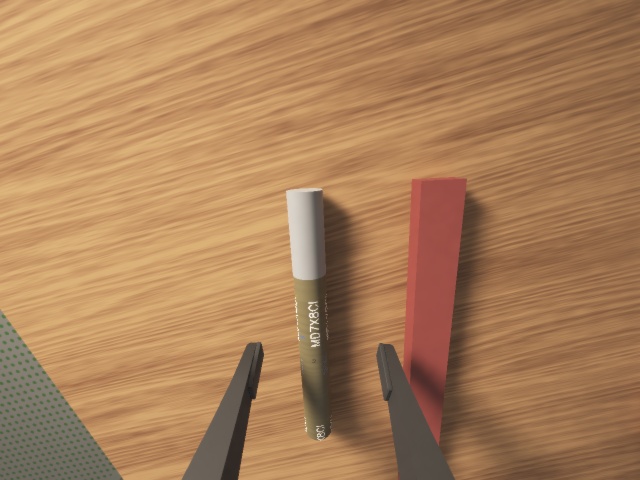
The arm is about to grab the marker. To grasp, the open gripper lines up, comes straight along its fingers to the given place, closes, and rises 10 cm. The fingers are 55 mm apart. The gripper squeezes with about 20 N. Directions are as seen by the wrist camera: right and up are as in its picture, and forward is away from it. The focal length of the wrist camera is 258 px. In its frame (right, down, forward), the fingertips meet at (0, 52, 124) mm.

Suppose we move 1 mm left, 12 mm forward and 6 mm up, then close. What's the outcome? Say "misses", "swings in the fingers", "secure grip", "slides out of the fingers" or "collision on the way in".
secure grip

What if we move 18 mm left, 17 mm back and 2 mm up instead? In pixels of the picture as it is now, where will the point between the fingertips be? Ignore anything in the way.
(276, 361)

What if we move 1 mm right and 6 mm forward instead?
(322, 343)

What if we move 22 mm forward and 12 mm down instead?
(320, 353)

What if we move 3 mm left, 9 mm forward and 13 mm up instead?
(314, 315)
